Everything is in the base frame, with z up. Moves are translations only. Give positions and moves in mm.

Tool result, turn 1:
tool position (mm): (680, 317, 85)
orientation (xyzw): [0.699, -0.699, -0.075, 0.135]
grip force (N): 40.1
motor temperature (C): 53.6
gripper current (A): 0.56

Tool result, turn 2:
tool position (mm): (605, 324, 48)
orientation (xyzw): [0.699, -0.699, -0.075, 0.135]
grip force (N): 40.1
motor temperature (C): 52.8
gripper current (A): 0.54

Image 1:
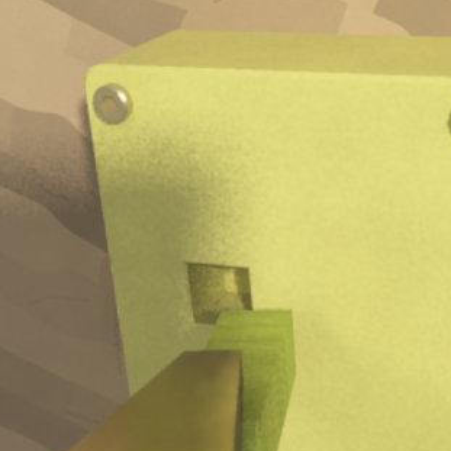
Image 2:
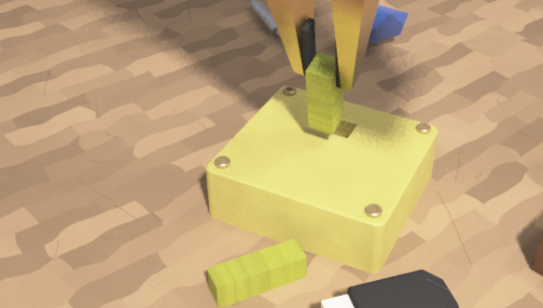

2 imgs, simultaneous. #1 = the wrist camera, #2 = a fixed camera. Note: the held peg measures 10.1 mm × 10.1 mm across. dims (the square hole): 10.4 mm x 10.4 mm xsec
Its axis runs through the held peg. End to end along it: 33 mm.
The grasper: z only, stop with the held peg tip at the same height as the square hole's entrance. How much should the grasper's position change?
(0, 0, -8)

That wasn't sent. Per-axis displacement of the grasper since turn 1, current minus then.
(-75, 7, -37)

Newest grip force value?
40.1 N
